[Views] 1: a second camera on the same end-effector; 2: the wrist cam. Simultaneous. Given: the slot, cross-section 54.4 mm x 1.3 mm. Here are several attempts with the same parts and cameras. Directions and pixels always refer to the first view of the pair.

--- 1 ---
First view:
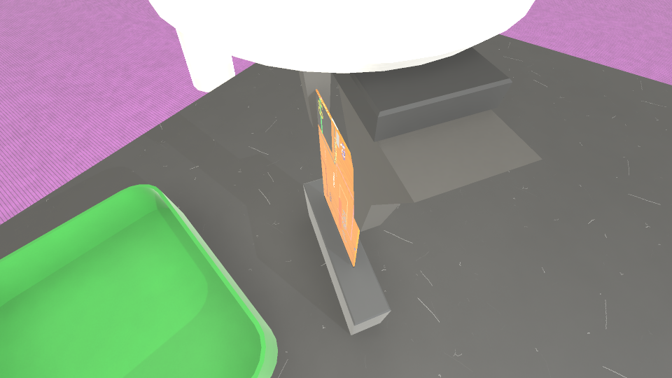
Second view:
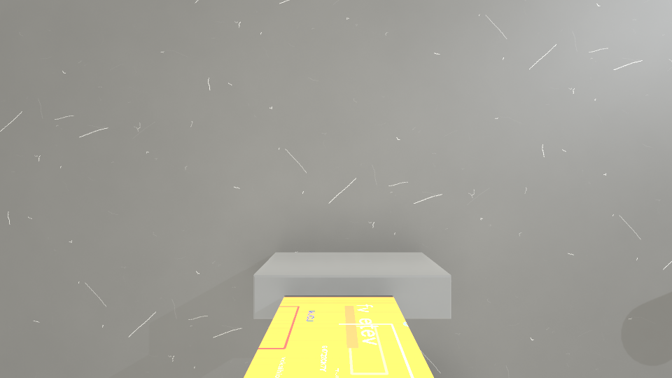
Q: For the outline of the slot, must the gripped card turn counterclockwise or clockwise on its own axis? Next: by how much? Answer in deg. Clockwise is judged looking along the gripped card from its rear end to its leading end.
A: 0 deg
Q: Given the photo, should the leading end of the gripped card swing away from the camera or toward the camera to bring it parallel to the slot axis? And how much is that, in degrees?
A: 0 deg
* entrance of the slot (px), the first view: (338, 228)

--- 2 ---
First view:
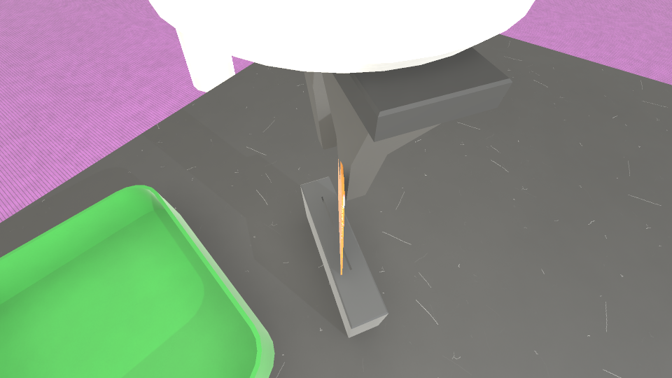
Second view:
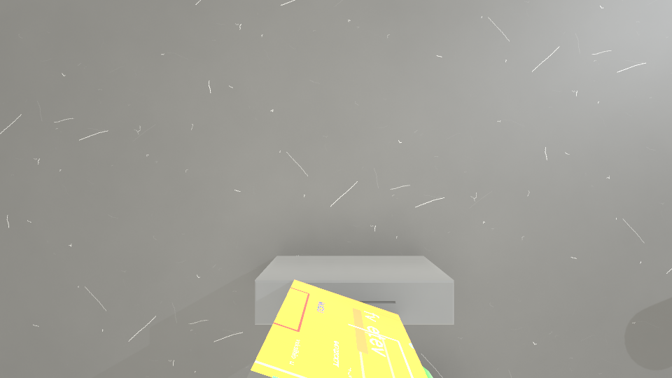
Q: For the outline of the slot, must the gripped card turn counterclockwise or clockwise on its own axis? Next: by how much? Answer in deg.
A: counterclockwise, 19 deg
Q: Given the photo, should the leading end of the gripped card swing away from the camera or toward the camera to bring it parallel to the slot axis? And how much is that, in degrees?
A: 0 deg
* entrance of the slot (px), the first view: (335, 230)

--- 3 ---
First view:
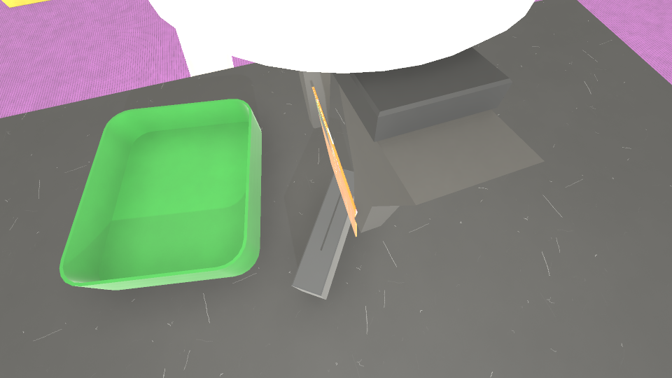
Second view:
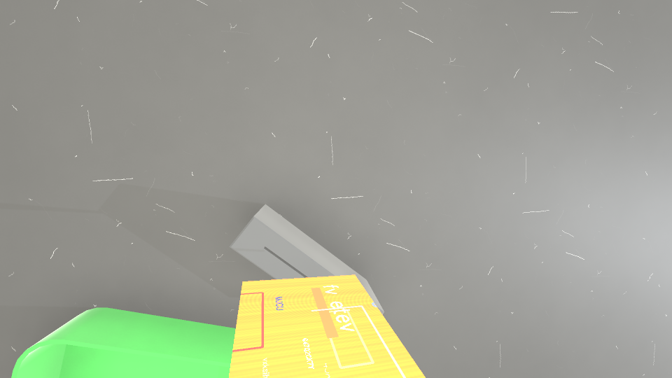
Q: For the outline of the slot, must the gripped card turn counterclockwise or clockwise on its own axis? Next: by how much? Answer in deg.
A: clockwise, 35 deg
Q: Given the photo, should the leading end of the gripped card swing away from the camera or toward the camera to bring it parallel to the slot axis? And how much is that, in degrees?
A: toward, 9 deg
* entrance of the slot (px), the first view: (332, 216)

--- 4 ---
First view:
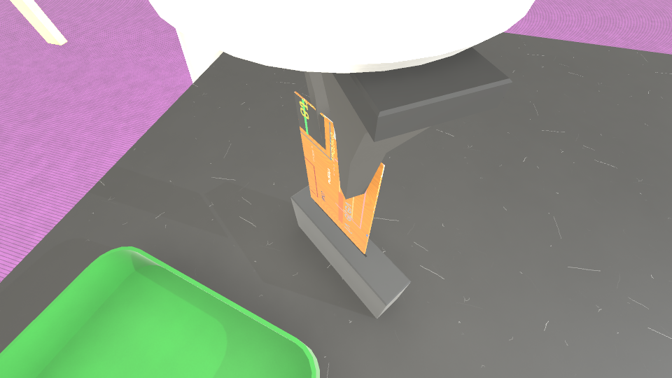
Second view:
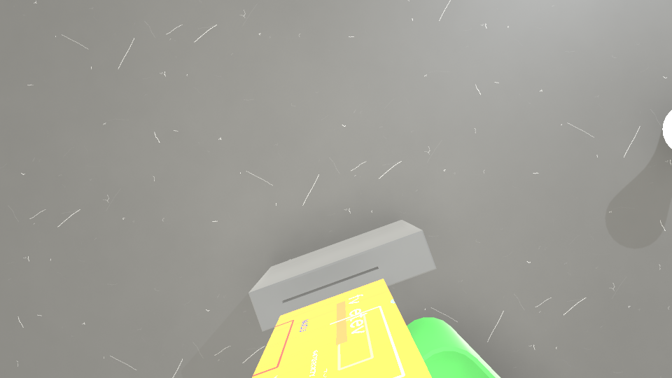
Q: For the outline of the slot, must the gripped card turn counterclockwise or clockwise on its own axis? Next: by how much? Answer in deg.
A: 0 deg
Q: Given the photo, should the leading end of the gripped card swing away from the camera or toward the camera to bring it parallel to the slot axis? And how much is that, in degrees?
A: 0 deg
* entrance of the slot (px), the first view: (339, 227)
